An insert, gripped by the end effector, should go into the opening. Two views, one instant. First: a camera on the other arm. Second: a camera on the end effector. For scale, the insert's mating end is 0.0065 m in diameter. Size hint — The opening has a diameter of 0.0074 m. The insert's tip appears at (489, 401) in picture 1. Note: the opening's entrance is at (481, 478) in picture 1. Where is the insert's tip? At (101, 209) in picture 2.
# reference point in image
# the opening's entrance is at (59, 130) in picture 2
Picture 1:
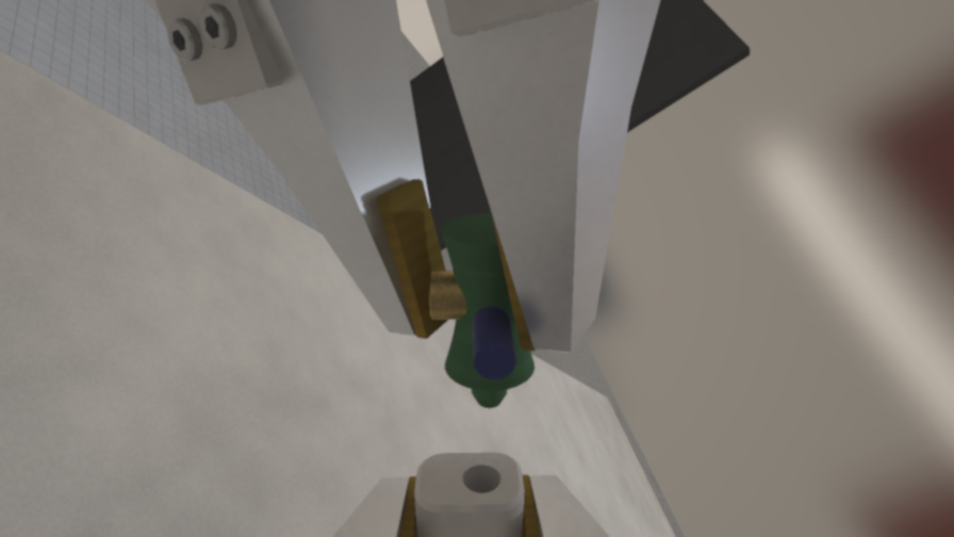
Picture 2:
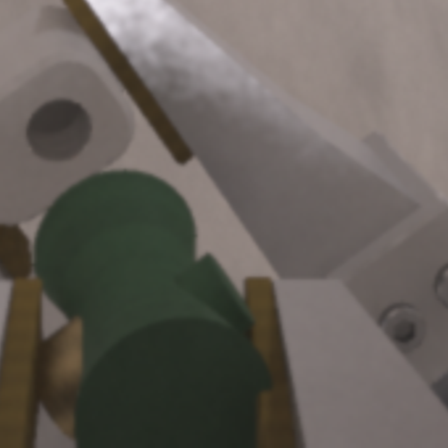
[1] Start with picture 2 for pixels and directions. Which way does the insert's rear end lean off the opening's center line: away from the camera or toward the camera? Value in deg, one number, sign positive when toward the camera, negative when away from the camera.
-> 0
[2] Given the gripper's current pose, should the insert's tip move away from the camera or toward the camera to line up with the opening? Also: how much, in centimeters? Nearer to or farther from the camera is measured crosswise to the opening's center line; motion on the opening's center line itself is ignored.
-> toward, 0.1 cm
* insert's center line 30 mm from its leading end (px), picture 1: (490, 242)
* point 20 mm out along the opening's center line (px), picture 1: (481, 391)
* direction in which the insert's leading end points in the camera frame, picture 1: [0.00, 0.92, 0.39]
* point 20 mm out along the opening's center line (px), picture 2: (88, 216)
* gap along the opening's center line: 1.9 cm
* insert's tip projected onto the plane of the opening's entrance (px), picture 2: (73, 130)
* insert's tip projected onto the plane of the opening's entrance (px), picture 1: (488, 481)
